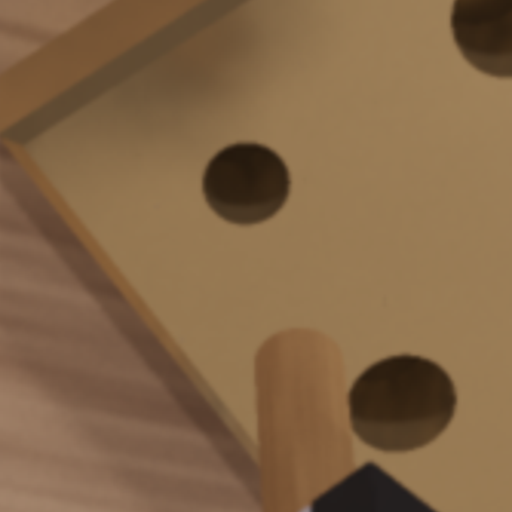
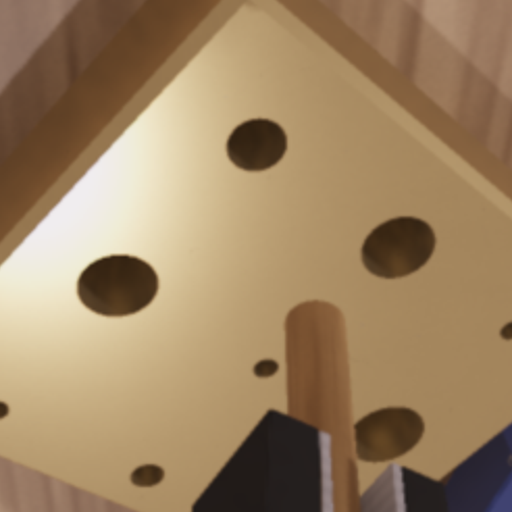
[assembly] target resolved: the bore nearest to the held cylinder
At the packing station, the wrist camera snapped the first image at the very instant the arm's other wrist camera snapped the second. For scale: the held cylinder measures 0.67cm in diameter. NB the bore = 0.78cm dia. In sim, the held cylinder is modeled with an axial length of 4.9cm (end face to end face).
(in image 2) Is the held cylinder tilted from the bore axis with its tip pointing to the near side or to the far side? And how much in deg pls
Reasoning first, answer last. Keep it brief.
Tip at (314, 319)
10 mm back along its center line: (318, 382)
If it were straight, that would be at (336, 382)
The difference has a component of 5.0 px to the near side
At about 6.55 px/mm, that's 5.0 / 6.55 = 0.8 mm
Its rear end leans asin(0.8 / 10) = 5° that way, so its tip points to the far side
Answer: 5 degrees to the far side

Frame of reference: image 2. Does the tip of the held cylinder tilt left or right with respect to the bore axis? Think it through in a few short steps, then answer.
Tip at (314, 319)
10 mm back along its center line: (318, 382)
If it were straight, that would be at (336, 382)
The difference has a component of 17.1 px left
At about 9.54 px/mm, that's 17.1 / 9.54 = 1.8 mm
Its rear end leans asin(1.8 / 10) = 10° that way, so its tip points right
Answer: right

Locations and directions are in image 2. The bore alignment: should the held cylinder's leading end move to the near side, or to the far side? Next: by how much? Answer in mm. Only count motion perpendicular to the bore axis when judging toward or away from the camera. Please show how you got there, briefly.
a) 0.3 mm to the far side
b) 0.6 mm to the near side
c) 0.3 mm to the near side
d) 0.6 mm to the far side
Image 2: tip at (314, 319), bore at (256, 145)
Image 1: tip at (298, 357), bore at (246, 184)
Let g be the gap along the axis, d the offset away from image 2's camera, and s the offset to the right in image 2
s ≈ -0.3 mm
In image 2 it looks 19.3 mm out along the axis: 0.59 g + 0.81 d = 19.3
In image 1 it looks 0.5 mm across the axis (right is positive): 0.98 d + 0.19 s = 0.5
Solving: g = 31.9 mm, d = 0.6 mm
Answer: b
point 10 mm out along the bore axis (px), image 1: (258, 231)
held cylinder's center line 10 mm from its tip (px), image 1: (305, 445)
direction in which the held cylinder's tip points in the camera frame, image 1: [-0.12, -0.72, 0.69]
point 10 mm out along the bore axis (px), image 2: (273, 193)
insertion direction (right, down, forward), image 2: [-0.28, -0.75, 0.60]
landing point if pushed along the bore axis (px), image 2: (256, 150)
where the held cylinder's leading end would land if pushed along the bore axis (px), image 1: (253, 186)
